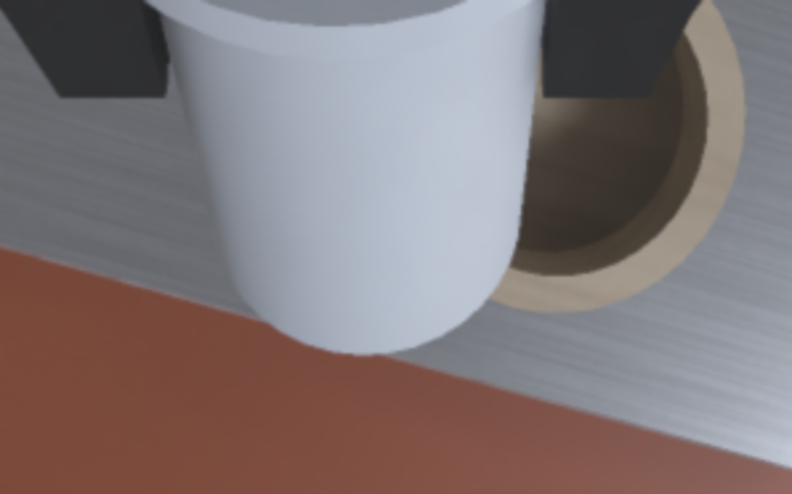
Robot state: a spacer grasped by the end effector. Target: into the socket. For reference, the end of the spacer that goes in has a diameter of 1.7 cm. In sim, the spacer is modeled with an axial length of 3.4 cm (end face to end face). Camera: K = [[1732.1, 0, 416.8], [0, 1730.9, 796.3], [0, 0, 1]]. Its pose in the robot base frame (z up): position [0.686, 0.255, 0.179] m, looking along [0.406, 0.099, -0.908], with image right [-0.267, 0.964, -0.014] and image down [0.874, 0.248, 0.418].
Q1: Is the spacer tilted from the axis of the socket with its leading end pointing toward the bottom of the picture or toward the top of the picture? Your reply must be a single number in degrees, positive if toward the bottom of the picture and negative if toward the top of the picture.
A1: 34

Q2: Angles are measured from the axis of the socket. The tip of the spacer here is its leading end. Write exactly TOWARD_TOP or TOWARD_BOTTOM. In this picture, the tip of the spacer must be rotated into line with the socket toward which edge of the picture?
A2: TOWARD_TOP

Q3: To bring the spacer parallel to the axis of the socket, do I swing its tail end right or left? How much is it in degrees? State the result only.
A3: 1° left

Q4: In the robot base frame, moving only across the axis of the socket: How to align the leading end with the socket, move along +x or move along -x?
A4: -x

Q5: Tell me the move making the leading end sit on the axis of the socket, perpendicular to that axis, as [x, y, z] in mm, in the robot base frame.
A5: [-5.6, 11.5, 0.0]

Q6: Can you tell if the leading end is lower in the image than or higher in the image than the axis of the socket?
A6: Lower

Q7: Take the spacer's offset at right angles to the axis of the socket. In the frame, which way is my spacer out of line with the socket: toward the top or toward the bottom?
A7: bottom

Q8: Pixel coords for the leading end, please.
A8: [365, 208]

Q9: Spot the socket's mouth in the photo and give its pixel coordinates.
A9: [562, 127]

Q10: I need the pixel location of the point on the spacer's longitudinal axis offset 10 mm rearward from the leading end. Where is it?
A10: [359, 106]

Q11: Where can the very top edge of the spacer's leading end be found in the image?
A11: [366, 66]

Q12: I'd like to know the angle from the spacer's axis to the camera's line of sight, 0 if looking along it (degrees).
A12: 28

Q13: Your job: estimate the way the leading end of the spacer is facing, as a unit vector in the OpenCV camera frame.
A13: [0.00, 0.16, 0.99]

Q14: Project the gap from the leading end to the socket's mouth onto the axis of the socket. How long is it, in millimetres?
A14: Hard to tell from nearly end-on: roughly 26 to 40 mm. A side view would settle it.

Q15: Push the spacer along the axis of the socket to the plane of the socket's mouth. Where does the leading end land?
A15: [382, 162]

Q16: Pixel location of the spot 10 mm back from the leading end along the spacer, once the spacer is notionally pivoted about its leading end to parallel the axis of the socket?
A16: [357, 230]

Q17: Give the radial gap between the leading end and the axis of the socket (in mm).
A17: 12.8
